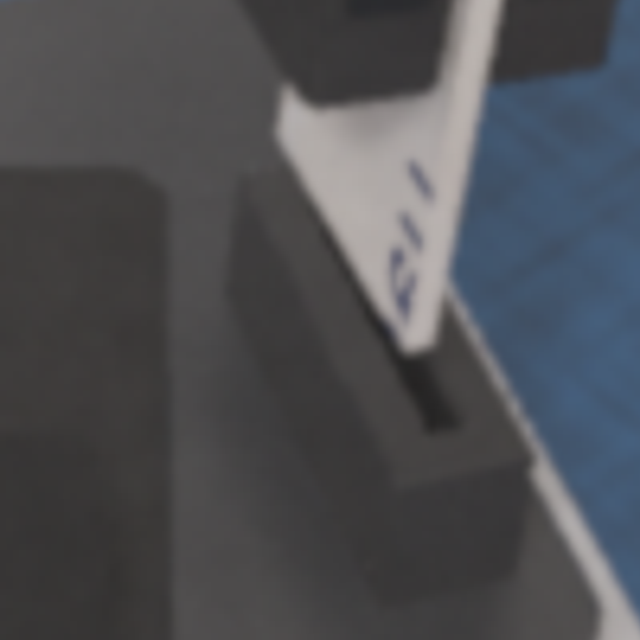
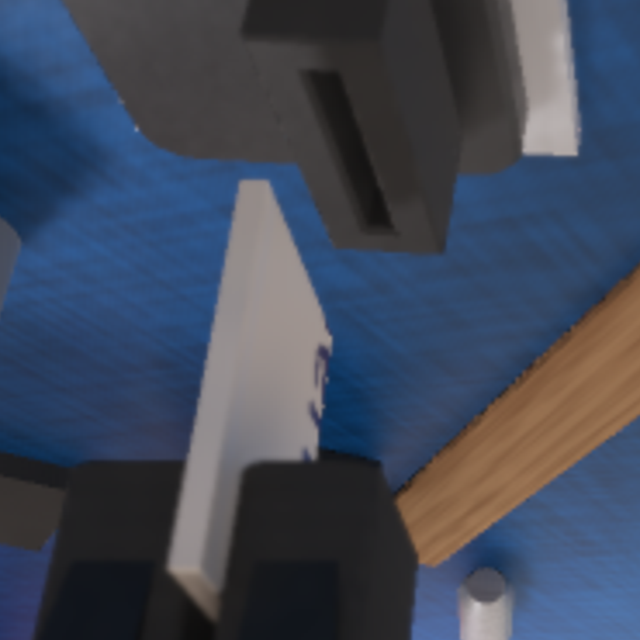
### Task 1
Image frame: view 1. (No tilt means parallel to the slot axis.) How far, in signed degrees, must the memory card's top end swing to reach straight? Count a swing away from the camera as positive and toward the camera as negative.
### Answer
-5°
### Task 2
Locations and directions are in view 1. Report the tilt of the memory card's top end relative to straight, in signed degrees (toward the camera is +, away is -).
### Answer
-5°
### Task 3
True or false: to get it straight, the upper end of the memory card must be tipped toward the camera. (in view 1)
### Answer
True
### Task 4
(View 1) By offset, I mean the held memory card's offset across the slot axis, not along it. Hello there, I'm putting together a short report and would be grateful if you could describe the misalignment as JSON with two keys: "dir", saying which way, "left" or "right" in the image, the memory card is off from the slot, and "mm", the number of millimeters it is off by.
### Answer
{"dir": "left", "mm": 2.9}
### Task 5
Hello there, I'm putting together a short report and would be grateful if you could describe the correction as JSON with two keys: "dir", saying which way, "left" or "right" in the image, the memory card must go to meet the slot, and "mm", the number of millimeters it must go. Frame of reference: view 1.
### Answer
{"dir": "right", "mm": 2.9}
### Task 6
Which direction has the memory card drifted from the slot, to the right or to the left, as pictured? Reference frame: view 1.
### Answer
It has drifted to the left.
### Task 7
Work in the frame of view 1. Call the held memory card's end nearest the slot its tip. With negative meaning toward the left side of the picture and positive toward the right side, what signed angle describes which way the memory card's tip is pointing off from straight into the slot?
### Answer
-2°
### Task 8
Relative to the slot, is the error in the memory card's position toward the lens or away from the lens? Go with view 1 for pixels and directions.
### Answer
Toward the lens
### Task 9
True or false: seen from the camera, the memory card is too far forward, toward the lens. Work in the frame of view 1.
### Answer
True
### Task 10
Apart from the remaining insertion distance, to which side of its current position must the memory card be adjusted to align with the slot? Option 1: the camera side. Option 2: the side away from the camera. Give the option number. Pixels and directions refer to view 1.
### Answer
2
